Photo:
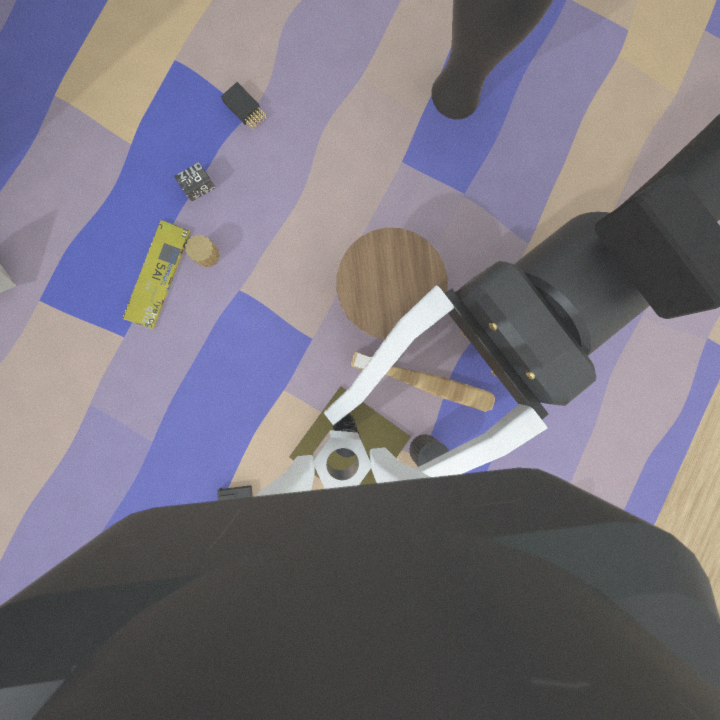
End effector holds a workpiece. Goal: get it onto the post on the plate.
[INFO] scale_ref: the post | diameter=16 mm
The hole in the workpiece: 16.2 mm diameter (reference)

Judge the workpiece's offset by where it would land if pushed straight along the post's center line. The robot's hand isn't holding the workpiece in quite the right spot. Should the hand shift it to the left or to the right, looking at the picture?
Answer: It should shift it to the right.
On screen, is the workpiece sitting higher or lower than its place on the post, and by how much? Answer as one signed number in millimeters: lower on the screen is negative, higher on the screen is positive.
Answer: -5.3 mm
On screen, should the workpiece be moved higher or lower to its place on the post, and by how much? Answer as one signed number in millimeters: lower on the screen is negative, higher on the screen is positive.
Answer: +5.3 mm
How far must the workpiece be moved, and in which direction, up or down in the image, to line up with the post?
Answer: 5.3 mm up
